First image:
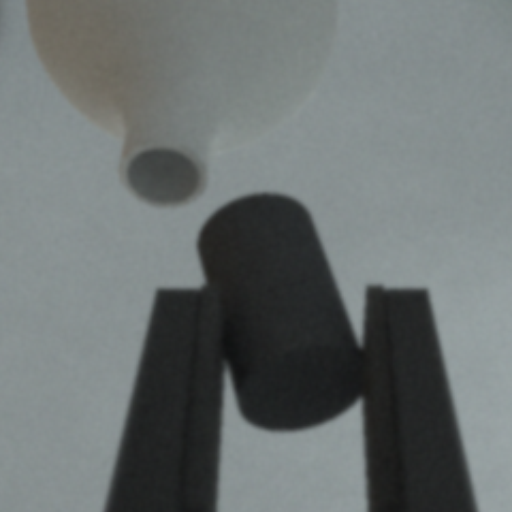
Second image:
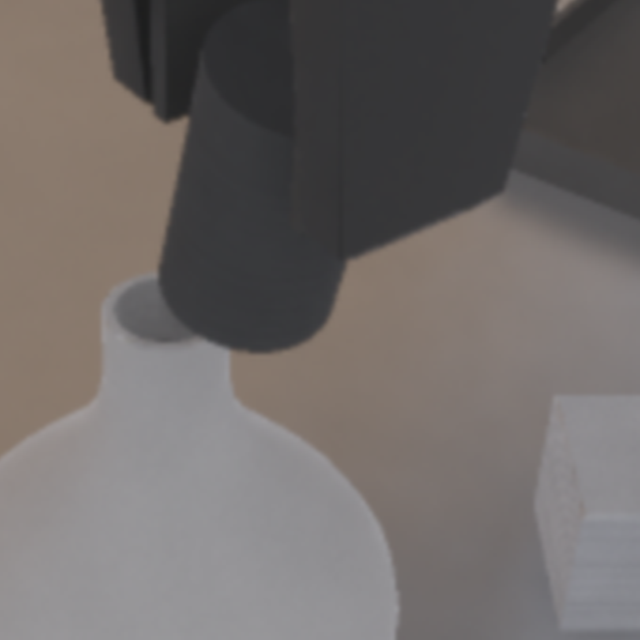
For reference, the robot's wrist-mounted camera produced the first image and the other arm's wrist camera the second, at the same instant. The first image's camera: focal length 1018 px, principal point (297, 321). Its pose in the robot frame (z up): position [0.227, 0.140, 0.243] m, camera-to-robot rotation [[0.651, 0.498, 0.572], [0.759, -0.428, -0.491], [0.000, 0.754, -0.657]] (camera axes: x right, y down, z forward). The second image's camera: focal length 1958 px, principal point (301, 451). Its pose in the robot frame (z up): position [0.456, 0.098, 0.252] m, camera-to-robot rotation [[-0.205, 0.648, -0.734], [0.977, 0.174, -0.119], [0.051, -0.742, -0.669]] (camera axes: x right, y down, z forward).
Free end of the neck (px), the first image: (163, 176)
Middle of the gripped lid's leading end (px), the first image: (255, 237)
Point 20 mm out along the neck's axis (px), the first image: (151, 268)
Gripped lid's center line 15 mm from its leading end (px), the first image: (278, 310)
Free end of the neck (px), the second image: (166, 309)
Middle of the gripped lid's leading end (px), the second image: (246, 285)
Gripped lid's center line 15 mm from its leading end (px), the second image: (273, 180)
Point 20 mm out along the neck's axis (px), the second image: (167, 153)
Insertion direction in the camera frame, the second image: [-0.05, 0.74, 0.67]
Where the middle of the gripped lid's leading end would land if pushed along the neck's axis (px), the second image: (242, 384)
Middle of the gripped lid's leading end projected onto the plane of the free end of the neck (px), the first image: (257, 179)
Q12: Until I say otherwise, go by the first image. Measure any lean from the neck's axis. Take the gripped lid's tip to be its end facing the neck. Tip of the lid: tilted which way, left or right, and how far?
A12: 14° to the left
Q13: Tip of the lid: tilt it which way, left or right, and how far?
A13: 14° to the right
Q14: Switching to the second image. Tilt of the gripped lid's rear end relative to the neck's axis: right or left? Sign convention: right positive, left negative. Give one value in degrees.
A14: 8
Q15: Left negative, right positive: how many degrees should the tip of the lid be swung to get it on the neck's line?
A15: 8°
